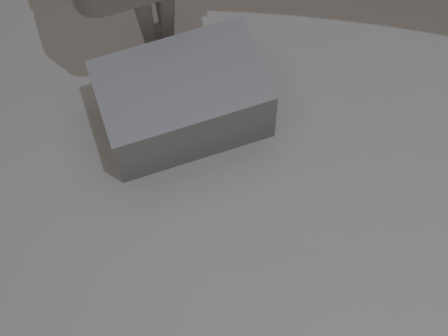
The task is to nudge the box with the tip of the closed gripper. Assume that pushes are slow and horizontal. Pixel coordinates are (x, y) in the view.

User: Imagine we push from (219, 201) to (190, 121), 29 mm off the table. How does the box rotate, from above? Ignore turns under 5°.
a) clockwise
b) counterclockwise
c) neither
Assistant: c
